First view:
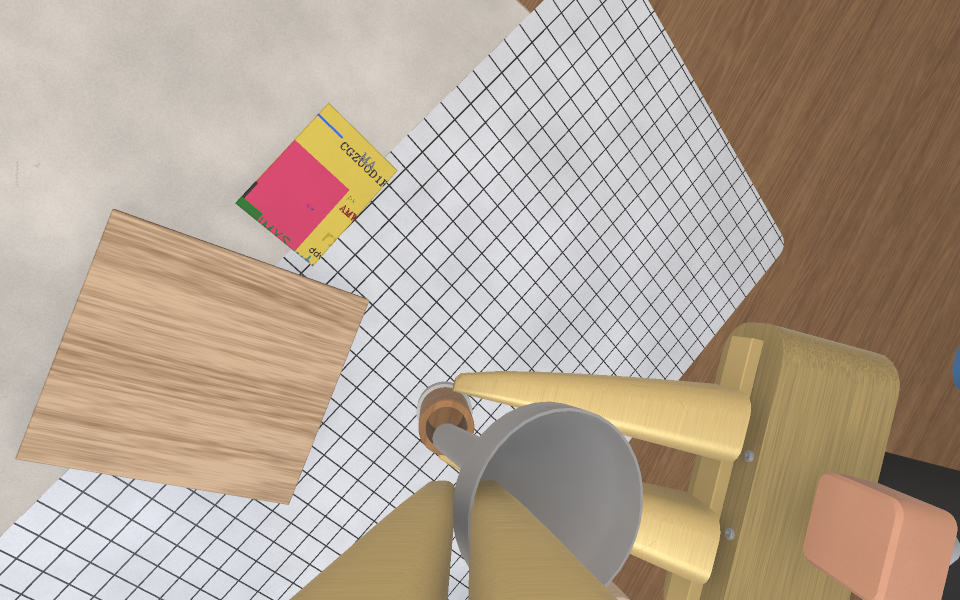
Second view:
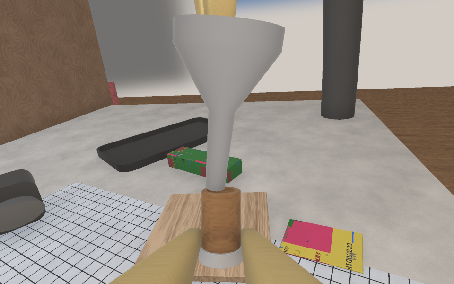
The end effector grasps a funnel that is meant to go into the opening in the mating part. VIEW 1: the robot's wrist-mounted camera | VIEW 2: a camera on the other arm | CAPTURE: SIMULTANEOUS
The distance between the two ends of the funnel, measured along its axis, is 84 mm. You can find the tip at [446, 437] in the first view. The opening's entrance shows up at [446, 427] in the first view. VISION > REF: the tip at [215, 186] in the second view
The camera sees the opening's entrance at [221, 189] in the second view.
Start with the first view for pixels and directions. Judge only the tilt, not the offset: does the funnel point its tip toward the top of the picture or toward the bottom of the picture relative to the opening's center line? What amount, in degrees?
Down, 1°
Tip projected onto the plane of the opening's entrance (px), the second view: [215, 190]
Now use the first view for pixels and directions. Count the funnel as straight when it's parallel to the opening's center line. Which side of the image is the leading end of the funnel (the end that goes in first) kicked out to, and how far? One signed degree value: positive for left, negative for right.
19°
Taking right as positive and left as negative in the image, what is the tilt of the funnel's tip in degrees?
-19°
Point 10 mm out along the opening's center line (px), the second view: [221, 172]
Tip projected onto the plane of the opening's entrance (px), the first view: [445, 436]
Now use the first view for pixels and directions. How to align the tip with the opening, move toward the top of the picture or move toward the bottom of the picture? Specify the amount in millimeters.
Up, 3 mm
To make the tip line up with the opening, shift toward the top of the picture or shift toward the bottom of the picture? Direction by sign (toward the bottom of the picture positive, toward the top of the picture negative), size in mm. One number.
-3
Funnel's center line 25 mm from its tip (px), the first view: [470, 453]
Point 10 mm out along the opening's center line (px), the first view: [447, 433]
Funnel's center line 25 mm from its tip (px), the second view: [218, 144]
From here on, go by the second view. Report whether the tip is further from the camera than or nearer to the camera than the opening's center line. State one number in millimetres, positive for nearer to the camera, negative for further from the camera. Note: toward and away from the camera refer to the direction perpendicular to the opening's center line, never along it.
0
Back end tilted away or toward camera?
toward
